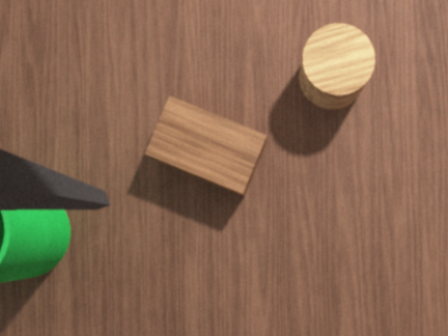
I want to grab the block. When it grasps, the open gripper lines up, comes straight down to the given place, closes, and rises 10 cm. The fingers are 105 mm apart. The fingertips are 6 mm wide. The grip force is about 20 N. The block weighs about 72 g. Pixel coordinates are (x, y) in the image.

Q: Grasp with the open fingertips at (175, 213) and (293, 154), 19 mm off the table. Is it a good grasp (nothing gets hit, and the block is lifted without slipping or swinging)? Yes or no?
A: No
